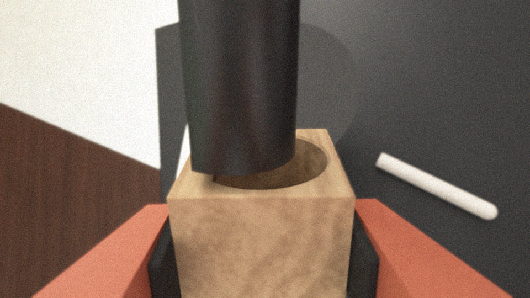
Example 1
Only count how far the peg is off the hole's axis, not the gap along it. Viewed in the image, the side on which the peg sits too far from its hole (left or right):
Left
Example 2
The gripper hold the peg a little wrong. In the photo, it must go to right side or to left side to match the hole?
Right side
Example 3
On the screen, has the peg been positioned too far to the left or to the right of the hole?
It has been positioned too far to the left.
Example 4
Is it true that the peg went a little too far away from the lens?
No
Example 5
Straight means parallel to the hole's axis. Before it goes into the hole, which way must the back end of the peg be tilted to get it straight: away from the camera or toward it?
The back end must be tilted 2° toward the camera.
